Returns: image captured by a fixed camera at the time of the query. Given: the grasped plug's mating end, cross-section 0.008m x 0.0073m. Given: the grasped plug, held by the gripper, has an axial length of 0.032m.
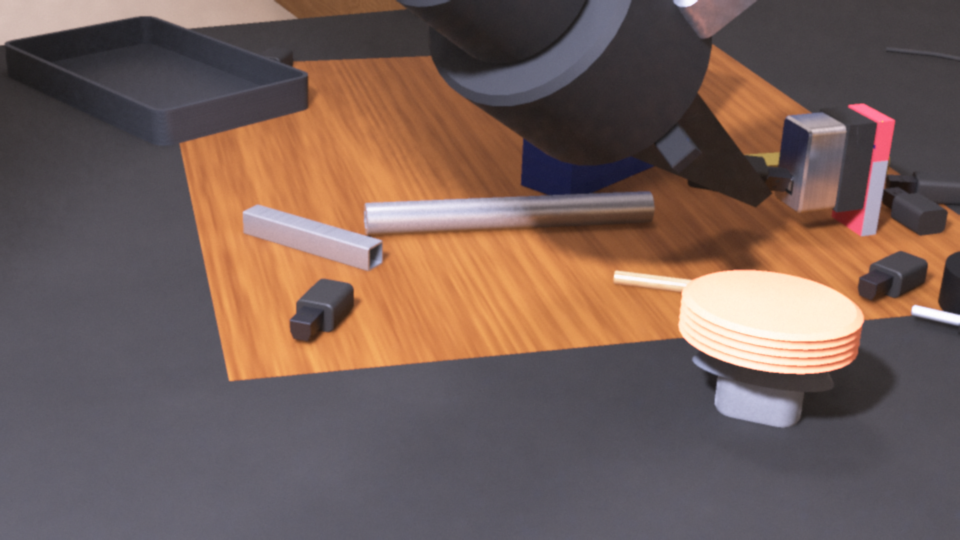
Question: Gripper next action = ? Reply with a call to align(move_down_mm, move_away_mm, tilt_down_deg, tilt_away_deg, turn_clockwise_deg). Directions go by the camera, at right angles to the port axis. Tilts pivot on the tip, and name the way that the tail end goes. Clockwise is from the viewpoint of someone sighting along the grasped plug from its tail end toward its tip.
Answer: align(1.7, 3.3, 11, -4, -25)
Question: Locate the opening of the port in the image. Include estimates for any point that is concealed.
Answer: (788, 183)
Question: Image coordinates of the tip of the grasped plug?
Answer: (786, 179)
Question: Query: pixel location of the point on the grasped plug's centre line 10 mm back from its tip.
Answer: (764, 176)
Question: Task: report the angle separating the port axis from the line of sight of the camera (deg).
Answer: 58
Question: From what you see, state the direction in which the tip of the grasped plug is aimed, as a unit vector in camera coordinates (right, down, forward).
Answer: [0.96, 0.07, 0.28]
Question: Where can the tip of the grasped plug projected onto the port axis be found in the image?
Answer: (782, 183)
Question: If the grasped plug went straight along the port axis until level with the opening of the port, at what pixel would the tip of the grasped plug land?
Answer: (792, 178)
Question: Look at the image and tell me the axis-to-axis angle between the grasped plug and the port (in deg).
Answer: 12
